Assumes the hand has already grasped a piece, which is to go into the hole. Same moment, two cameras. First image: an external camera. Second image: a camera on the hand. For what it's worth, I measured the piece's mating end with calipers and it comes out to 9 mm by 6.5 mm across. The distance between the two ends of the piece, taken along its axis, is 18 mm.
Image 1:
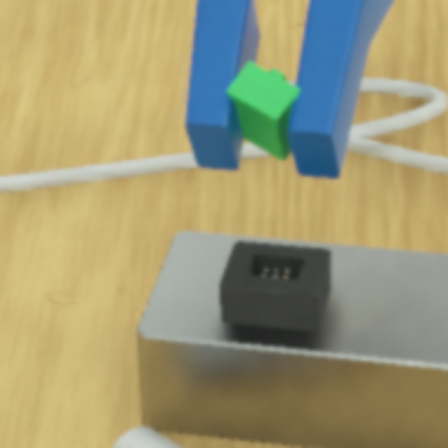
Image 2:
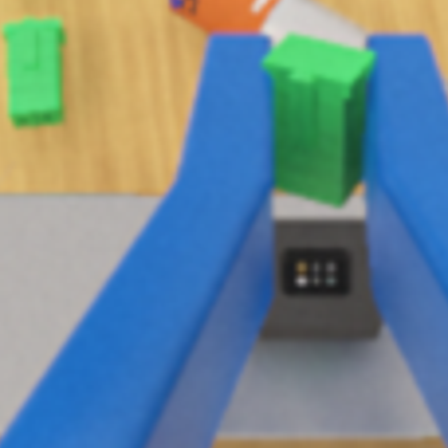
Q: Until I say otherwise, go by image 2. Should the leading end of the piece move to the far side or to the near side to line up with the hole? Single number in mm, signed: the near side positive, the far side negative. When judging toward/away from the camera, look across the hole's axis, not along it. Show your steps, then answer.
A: Image 2: tip at [318, 185], hole at [316, 271]
Image 1: tip at [273, 137], hole at [275, 266]
Let g be the gap along the axis, d the offset away from image 2's camera, and s the offset to the right in image 2
s ≈ -0.8 mm
In image 2 it looks 10.0 mm out along the axis: 0.29 g + 0.96 d + 0.01 s = 10.0
In image 1 it looks 22.9 mm out along the axis: 0.83 g - 0.53 d + 0.16 s = 22.9
Solving: g = 28.8 mm, d = 1.7 mm
Answer: 1.7

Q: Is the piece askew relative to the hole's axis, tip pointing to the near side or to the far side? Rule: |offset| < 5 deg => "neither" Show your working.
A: If it were straight, the piece would be seen about 21° from end-on
It's seen about 53° from end-on
Its rear end leans 53 - 21 = 32° to the far side, so its tip points to the near side
Answer: near side

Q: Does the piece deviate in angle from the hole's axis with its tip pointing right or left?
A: right

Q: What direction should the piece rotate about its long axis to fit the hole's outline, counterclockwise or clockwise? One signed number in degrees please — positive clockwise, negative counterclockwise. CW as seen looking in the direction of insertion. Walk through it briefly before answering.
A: Across its tip, its midline runs from [283, 175] to [353, 195]
Matched to the hole, that would run from [279, 185] to [356, 185]
So it's rolled about 26° clockwise
Answer: -26

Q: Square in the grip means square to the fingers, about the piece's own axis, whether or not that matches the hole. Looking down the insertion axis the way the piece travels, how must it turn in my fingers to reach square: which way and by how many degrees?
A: Counterclockwise, 27 degrees

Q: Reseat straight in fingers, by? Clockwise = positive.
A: -27°
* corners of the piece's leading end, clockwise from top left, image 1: [263, 112], [305, 135], [284, 163], [242, 139]
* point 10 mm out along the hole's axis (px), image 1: [274, 220]
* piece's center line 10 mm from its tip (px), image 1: [267, 110]
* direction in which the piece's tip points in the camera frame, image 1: [0.21, 0.49, 0.85]
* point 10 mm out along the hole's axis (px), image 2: [318, 249]
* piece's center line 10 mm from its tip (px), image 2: [318, 114]
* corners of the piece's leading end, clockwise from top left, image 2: [295, 160], [364, 180], [341, 211], [271, 190]
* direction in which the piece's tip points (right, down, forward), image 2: [0.01, 0.82, 0.57]
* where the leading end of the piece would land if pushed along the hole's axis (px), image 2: [311, 258]
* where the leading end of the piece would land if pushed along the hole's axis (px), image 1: [277, 272]
